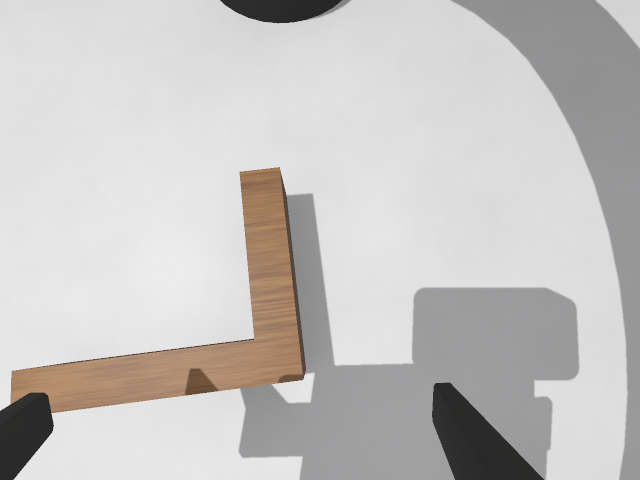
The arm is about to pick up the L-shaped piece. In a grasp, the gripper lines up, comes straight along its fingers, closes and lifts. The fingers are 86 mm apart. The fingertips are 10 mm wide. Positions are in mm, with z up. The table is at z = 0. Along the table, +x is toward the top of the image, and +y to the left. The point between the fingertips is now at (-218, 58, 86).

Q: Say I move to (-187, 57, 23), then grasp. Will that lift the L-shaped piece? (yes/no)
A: yes
